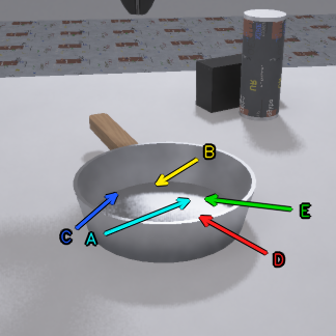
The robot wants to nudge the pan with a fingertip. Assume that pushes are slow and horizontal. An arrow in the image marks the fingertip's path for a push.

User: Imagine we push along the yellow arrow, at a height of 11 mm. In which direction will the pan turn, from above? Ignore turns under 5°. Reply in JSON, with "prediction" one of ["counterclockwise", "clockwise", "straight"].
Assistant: {"prediction": "counterclockwise"}

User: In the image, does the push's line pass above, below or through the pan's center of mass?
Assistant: Above it

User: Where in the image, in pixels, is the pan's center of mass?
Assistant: [162, 201]
